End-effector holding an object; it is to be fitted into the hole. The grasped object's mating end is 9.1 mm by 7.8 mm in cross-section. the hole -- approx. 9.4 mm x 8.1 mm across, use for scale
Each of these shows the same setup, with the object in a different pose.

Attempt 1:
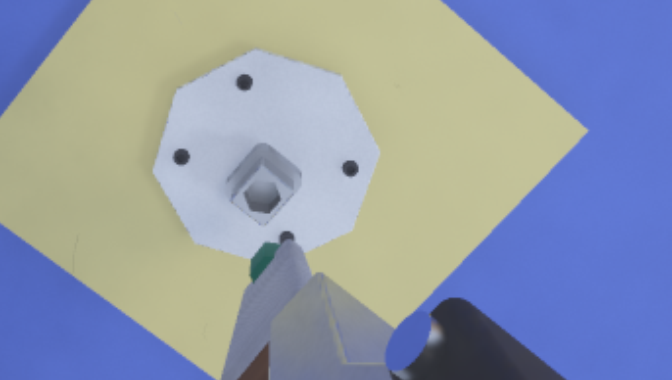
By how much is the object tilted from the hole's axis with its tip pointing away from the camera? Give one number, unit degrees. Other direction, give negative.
+8

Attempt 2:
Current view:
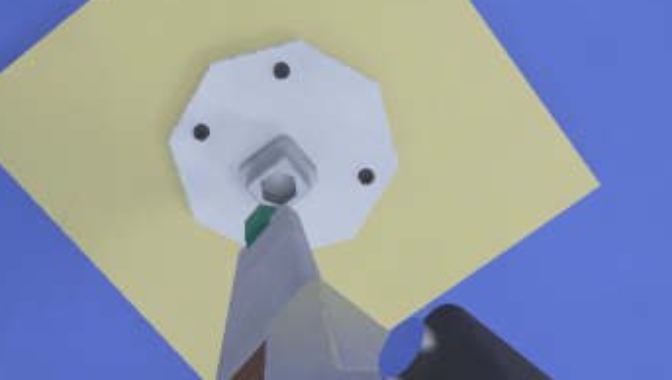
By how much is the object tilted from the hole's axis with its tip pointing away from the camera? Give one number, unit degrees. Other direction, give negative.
+1

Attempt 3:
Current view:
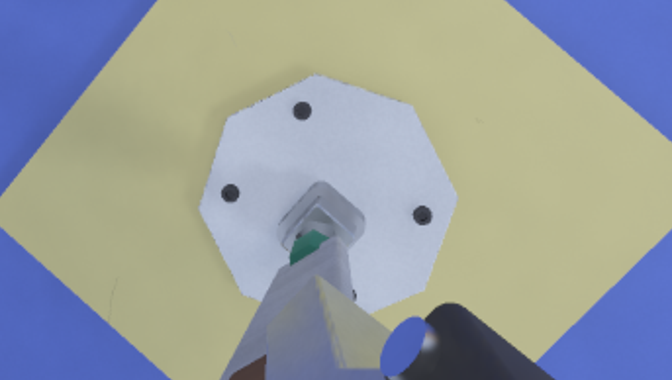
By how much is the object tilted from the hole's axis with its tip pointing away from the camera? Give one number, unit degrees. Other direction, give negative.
-1
